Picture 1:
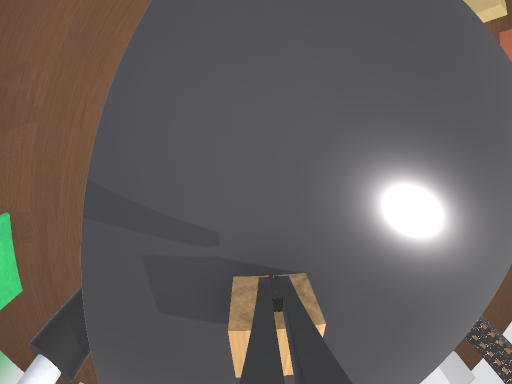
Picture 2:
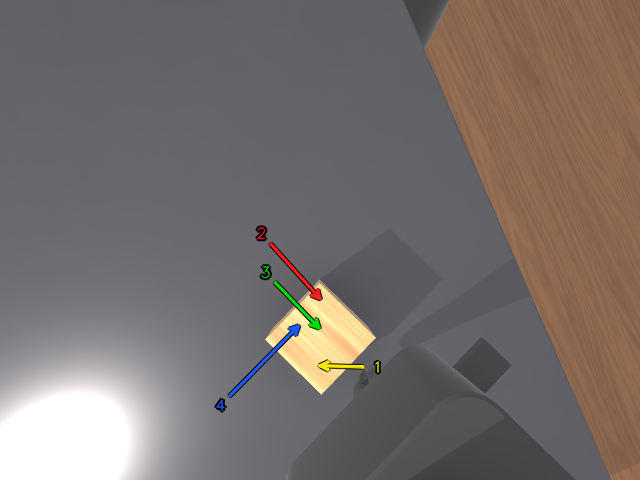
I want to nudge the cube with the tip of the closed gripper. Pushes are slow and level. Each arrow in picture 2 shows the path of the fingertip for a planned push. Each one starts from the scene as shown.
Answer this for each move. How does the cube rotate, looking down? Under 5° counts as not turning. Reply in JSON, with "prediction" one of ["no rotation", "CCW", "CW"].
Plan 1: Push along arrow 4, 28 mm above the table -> {"prediction": "CW"}
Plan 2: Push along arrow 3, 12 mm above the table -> {"prediction": "no rotation"}
